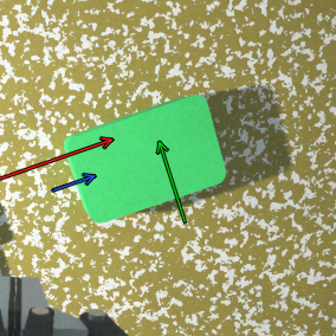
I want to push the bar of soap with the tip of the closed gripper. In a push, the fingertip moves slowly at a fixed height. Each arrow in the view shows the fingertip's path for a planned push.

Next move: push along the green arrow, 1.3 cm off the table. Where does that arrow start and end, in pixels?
From (185, 221) to (159, 142)

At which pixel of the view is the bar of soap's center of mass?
(141, 158)

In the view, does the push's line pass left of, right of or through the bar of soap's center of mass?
Right of it

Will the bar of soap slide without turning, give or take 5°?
No.
